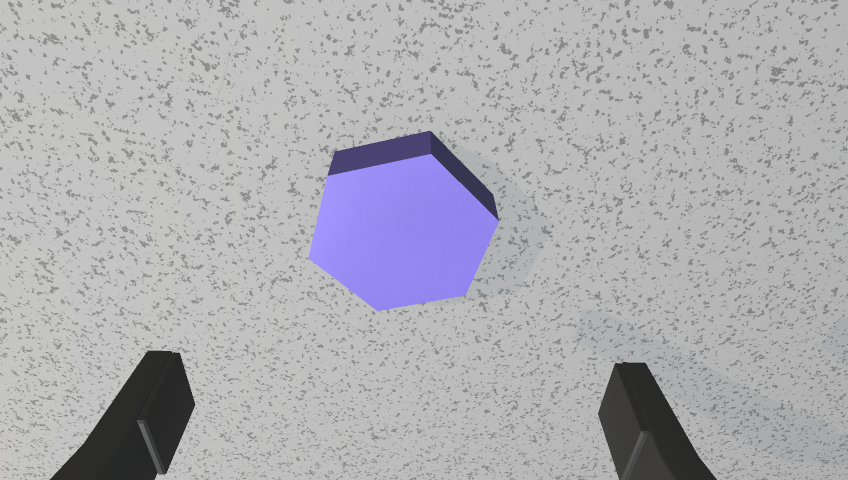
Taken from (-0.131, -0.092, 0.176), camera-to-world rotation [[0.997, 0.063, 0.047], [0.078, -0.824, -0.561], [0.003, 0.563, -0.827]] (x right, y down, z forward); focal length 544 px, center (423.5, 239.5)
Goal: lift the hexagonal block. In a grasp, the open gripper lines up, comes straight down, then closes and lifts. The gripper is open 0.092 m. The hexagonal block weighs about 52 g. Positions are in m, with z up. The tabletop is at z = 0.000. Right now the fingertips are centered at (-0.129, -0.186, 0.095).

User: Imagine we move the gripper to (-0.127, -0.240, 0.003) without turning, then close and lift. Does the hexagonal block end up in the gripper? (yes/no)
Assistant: no

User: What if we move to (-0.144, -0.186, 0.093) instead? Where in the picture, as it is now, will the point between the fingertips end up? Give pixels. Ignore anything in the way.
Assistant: (330, 374)

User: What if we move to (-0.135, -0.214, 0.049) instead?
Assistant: (378, 330)

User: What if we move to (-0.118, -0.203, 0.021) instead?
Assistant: (434, 254)

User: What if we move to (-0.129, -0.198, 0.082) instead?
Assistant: (398, 378)
